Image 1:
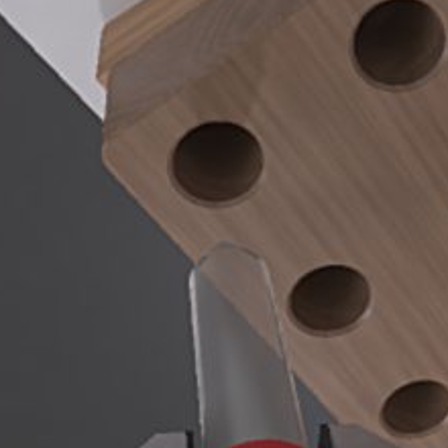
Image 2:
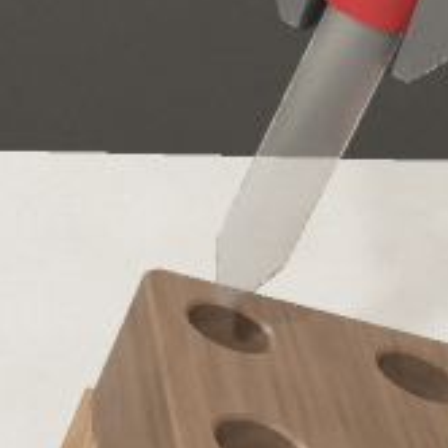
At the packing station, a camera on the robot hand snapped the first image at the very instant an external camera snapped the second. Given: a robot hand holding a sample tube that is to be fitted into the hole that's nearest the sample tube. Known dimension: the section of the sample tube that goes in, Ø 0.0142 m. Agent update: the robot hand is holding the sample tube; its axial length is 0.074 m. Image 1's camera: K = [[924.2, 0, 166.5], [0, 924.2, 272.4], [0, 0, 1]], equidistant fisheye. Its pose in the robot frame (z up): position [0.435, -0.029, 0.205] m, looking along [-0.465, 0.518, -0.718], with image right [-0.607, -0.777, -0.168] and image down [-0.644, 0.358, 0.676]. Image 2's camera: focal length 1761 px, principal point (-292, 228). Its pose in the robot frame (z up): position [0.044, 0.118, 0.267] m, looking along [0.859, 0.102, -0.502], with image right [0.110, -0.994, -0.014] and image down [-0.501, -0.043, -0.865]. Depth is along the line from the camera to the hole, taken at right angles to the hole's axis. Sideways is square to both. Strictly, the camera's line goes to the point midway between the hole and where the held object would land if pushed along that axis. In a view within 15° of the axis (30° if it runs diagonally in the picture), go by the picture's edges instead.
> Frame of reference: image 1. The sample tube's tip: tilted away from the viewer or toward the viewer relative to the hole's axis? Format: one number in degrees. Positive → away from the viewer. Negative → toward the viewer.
+4
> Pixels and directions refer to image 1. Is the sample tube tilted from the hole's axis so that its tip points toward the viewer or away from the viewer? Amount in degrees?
4° away
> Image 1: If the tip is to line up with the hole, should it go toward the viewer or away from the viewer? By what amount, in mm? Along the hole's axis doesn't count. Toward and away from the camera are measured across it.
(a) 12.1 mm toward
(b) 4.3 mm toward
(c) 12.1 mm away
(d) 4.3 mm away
a
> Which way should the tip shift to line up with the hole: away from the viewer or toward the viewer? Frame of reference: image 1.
Toward
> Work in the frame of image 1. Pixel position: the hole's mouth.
(218, 164)
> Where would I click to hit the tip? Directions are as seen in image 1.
(224, 247)
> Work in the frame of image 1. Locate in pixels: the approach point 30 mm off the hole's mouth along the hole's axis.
(231, 251)
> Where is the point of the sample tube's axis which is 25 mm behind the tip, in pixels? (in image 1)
(235, 320)
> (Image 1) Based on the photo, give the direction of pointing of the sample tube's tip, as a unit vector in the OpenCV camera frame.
[-0.02, -0.51, 0.86]
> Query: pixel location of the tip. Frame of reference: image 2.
(224, 303)
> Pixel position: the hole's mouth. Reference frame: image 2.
(230, 325)
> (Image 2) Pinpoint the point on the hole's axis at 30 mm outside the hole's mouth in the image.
(287, 204)
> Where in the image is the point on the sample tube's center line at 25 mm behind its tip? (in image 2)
(277, 197)
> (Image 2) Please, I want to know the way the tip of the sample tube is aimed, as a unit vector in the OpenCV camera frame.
[-0.27, 0.85, 0.46]
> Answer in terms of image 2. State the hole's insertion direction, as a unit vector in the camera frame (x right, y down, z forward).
[-0.22, 0.83, 0.51]
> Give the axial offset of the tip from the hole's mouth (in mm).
10.2
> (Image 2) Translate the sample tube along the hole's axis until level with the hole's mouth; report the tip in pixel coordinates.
(205, 344)
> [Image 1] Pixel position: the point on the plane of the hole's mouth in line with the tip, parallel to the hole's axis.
(220, 219)
